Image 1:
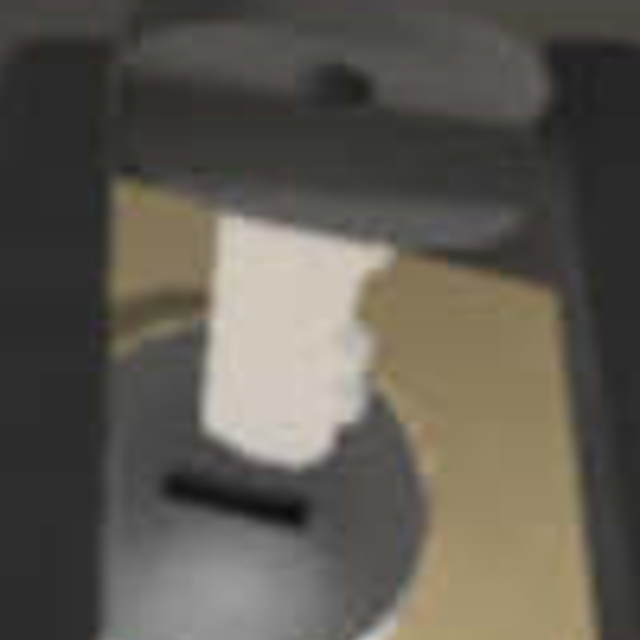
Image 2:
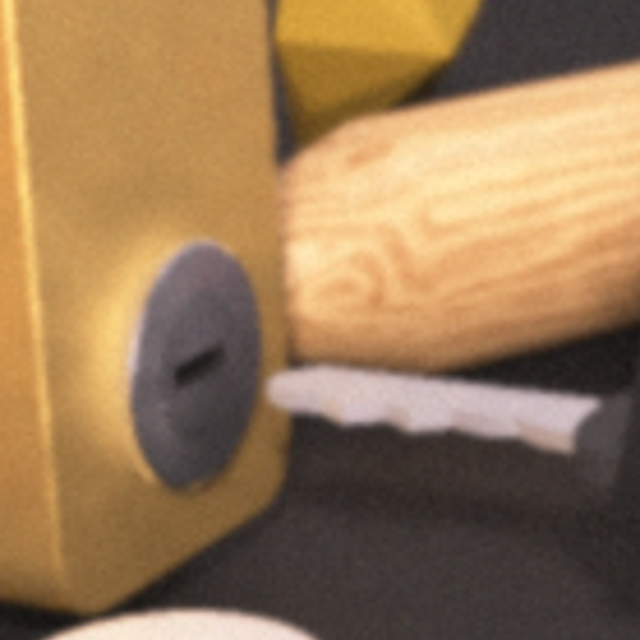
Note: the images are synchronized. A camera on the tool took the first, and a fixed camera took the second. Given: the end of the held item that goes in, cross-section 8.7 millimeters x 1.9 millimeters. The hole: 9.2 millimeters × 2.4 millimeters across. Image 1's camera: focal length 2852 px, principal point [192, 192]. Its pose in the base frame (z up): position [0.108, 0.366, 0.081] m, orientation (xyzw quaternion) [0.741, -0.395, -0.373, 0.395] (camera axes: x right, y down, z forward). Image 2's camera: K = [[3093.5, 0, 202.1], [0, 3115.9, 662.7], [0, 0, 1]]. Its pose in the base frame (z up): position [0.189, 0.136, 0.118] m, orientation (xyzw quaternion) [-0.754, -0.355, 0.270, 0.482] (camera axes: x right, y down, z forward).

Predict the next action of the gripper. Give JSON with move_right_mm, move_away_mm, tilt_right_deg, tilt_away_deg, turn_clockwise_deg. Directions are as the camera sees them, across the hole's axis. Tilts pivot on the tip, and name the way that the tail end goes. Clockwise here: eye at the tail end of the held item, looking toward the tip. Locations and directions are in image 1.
{"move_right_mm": -1.6, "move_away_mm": -0.6, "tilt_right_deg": 3, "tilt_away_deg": -1, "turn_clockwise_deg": 2}
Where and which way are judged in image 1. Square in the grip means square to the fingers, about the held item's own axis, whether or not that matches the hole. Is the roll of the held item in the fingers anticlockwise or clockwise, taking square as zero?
Clockwise
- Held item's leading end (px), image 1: [278, 446]
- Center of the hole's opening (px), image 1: [235, 498]
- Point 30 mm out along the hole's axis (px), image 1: [282, 318]
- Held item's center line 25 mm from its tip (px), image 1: [305, 271]
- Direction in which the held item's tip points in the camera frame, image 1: [-0.03, 0.43, 0.90]
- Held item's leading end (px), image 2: [274, 387]
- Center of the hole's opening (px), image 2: [200, 366]
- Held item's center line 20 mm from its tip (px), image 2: [464, 411]
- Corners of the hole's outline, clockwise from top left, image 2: [173, 368], [223, 340], [225, 364], [175, 392]
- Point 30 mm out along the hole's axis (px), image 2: [473, 400]
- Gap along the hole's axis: 9.4 mm
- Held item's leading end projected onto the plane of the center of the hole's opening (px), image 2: [191, 376]
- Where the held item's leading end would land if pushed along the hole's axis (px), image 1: [263, 496]
